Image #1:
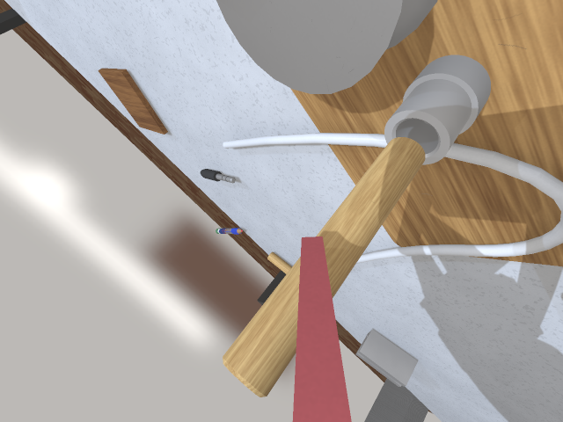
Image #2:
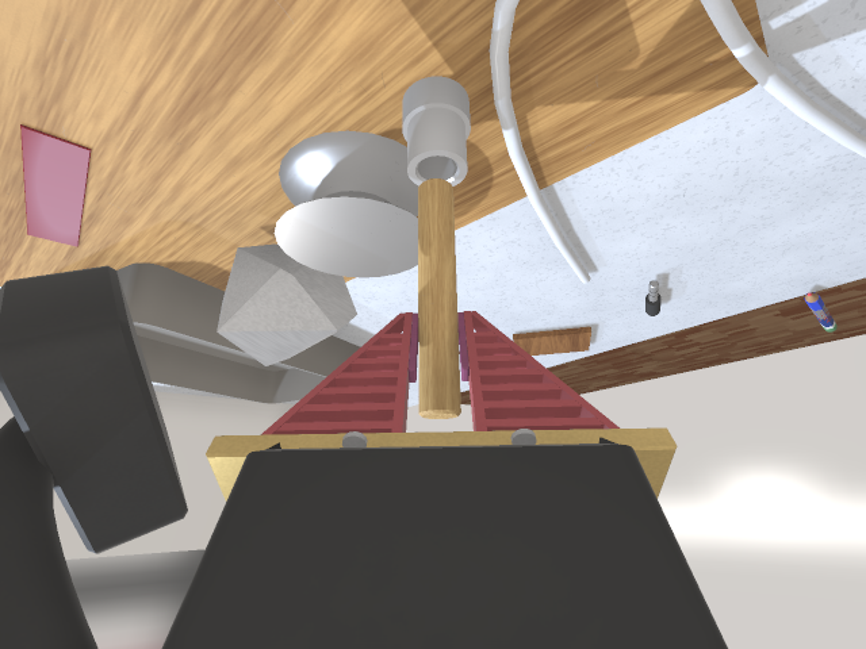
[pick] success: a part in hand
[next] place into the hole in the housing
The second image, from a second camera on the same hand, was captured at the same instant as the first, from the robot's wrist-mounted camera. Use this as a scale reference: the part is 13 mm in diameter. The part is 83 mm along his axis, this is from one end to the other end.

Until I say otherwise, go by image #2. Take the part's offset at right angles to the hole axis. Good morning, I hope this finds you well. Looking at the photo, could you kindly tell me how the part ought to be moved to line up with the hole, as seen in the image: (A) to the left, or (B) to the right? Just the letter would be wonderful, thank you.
B

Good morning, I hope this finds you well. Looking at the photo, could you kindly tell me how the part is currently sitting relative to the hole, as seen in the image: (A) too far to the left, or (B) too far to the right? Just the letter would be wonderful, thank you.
A

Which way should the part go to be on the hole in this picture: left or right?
right
